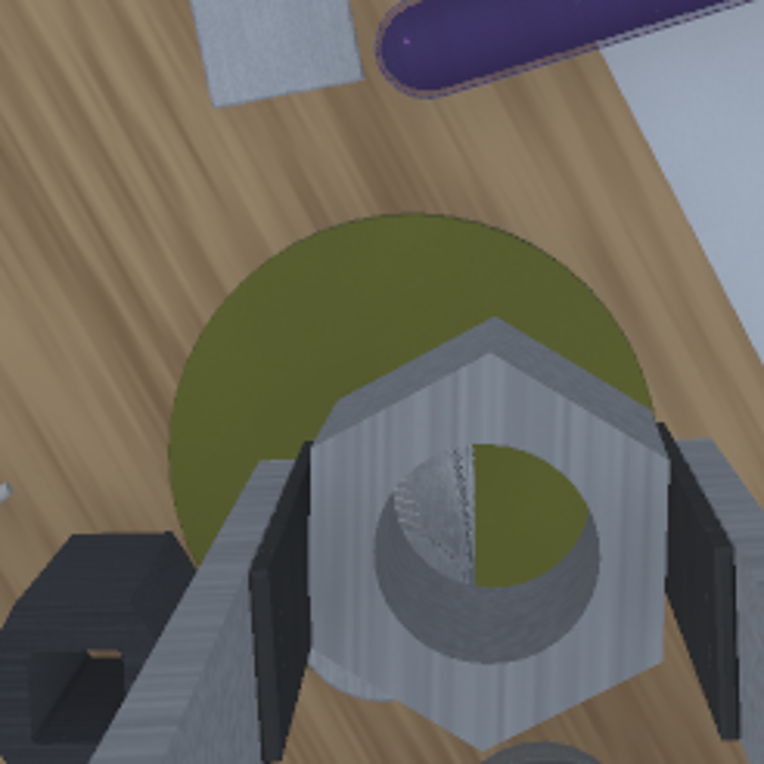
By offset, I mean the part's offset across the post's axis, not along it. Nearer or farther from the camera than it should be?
nearer
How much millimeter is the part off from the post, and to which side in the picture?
10.6 mm to the right
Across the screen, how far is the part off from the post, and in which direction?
10.6 mm to the right
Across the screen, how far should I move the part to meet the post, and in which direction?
10.6 mm to the left
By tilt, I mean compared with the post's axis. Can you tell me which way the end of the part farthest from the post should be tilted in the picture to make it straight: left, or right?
Right
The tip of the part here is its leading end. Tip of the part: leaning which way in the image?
Right
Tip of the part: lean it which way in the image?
Left
